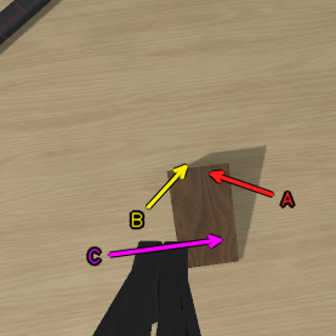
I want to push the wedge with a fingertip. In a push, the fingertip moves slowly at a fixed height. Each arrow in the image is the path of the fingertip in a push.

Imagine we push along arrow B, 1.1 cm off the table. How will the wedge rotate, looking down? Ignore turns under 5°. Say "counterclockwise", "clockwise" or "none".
clockwise
